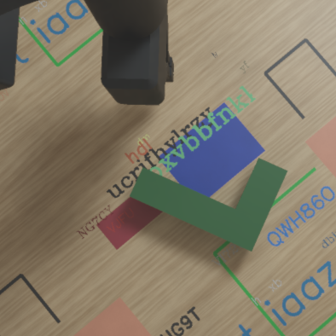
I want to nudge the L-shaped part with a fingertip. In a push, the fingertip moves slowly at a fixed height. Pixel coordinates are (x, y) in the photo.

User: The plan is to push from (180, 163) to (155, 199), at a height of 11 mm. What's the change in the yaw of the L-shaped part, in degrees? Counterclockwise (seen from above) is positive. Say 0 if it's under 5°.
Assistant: 21
